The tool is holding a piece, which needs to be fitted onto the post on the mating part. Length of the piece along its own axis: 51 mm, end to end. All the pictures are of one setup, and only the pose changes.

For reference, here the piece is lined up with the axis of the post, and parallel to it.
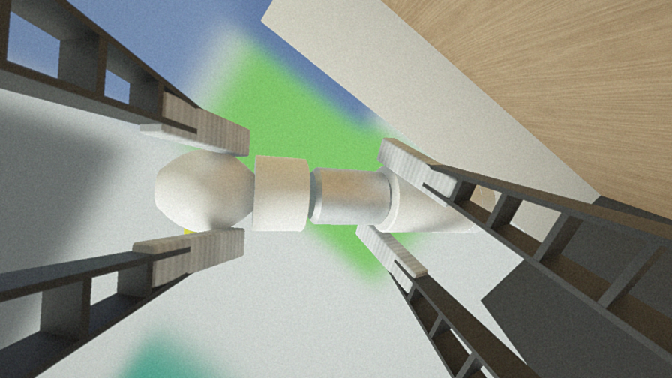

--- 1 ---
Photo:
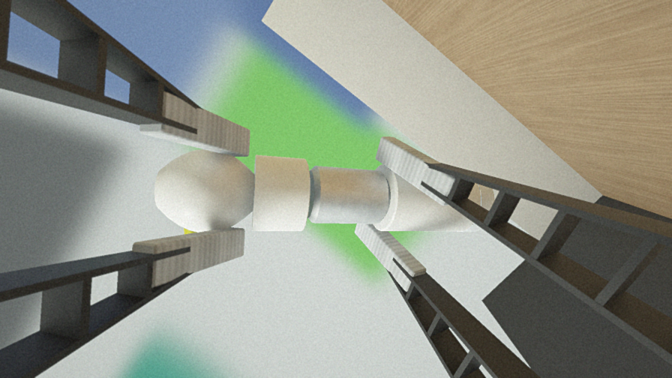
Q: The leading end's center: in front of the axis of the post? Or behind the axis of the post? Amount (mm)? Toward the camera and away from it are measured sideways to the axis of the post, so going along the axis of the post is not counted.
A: In front, 0.3 mm
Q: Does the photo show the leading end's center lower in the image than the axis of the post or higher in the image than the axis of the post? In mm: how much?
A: Lower, 0.4 mm
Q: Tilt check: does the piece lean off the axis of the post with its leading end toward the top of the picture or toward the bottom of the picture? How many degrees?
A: 0 degrees
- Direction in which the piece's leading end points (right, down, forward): [0.95, 0.05, 0.30]

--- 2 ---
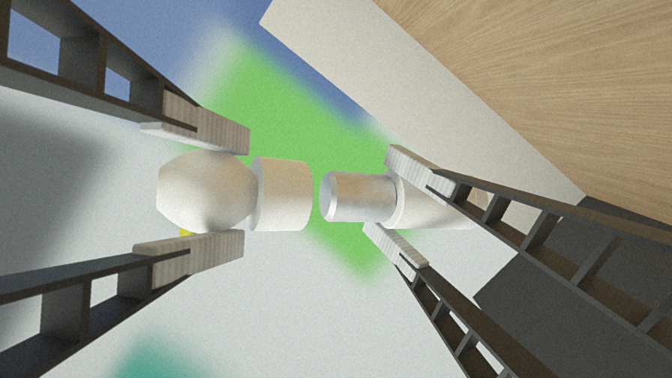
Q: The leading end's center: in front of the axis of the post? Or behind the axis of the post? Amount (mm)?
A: In front, 6.2 mm
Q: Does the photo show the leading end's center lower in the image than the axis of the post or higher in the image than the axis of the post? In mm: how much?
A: Lower, 0.5 mm
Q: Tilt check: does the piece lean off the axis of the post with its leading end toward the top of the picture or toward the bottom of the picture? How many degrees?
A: Down, 1 degree
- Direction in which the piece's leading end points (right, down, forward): [0.88, 0.06, 0.48]

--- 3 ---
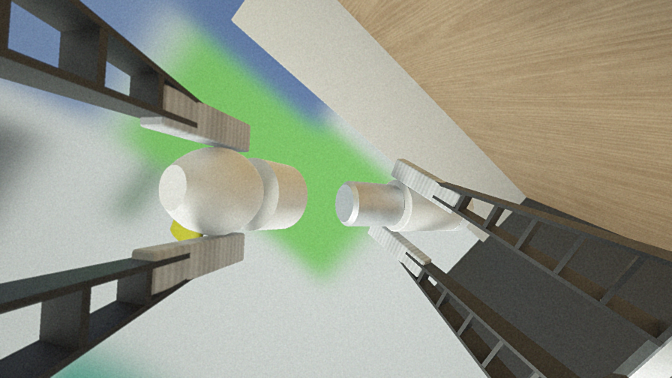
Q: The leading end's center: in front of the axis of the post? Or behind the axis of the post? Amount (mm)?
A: In front, 2.3 mm
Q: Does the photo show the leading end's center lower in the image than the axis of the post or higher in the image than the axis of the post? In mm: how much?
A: Higher, 1.9 mm
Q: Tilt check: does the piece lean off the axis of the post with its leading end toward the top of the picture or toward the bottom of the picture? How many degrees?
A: Down, 1 degree
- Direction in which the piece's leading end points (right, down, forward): [0.49, 0.07, 0.87]

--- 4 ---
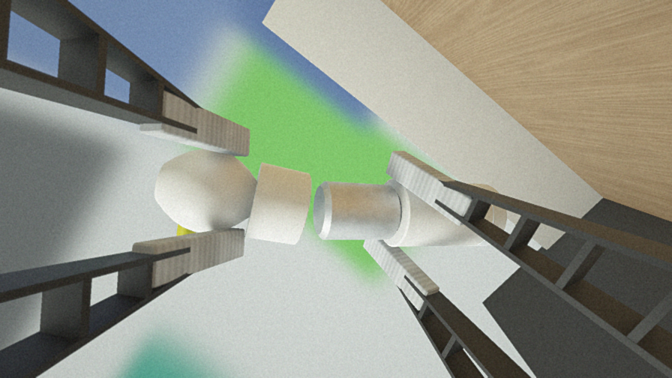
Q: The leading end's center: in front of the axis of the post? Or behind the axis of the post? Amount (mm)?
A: Behind, 3.5 mm
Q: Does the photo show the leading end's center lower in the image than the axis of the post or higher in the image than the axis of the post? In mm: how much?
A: Higher, 0.4 mm
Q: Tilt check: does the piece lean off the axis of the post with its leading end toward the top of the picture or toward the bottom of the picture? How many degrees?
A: Down, 9 degrees
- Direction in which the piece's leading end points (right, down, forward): [0.93, 0.21, 0.29]

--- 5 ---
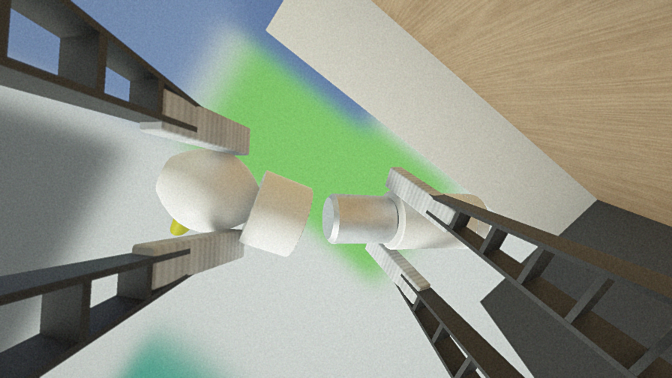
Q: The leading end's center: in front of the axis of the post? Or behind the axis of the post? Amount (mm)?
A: In front, 14.0 mm
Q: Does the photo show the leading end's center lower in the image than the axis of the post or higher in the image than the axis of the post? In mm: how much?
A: Lower, 1.7 mm
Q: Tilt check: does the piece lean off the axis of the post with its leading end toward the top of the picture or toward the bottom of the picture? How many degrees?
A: Down, 18 degrees
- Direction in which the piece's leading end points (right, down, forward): [0.89, 0.37, 0.28]

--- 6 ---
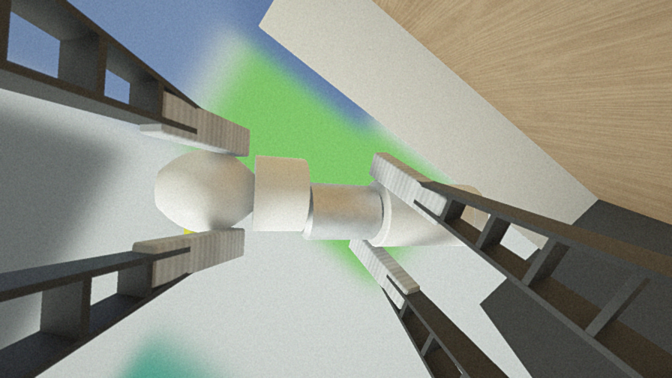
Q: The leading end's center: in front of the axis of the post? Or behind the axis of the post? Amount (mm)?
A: In front, 0.6 mm
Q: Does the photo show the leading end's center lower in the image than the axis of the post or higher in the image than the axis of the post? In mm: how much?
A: Higher, 6.4 mm
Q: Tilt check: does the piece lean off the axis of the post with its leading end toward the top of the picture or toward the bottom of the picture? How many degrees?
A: 0 degrees
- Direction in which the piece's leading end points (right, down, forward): [0.95, 0.05, 0.30]

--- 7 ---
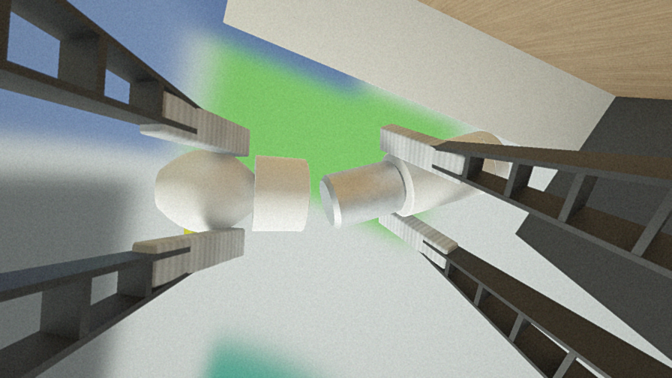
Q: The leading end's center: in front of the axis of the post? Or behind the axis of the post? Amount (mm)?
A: In front, 1.4 mm
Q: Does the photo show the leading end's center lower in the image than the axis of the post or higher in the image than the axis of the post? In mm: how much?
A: Higher, 5.8 mm
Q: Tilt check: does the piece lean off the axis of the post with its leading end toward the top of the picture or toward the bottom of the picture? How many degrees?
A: Down, 16 degrees
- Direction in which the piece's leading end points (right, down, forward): [0.95, 0.05, 0.30]
